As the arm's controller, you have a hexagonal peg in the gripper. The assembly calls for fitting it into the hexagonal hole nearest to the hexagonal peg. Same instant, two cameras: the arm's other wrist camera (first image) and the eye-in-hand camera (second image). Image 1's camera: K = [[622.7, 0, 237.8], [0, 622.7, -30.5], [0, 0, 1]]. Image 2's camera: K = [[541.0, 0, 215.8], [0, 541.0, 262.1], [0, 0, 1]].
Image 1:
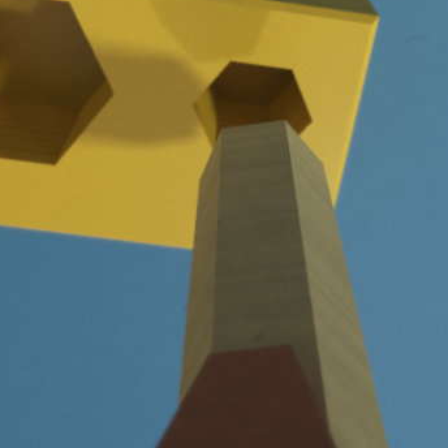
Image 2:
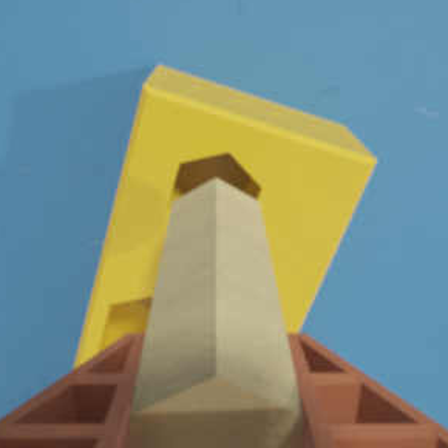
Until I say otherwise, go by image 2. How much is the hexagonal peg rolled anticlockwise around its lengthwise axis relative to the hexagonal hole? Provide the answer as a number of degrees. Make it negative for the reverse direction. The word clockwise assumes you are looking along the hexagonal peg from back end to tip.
18

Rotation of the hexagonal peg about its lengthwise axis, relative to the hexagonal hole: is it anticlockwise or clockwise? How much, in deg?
18° anticlockwise

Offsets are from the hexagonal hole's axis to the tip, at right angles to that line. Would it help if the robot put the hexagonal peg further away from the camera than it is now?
Yes

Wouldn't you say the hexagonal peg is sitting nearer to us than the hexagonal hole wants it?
Yes

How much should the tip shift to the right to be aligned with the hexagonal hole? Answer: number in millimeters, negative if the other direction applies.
-0.5

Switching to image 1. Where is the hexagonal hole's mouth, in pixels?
[252, 112]

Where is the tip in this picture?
[261, 172]

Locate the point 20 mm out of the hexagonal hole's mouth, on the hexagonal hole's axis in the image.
[256, 169]

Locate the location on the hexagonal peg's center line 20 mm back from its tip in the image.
[266, 253]

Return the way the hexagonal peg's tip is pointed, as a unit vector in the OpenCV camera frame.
[0.00, -0.28, 0.96]

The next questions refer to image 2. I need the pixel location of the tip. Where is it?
[215, 224]

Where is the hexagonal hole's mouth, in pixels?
[213, 198]

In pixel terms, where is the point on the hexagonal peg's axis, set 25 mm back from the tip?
[216, 277]

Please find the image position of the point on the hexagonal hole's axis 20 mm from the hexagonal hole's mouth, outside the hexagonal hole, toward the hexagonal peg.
[213, 227]

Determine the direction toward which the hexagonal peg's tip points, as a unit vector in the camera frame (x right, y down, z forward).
[0.00, -0.45, 0.89]

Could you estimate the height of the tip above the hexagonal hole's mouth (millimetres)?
20.2

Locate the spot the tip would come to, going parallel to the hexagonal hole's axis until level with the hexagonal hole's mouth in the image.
[215, 195]

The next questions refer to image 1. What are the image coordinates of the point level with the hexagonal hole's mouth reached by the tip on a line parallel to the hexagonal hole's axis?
[256, 114]
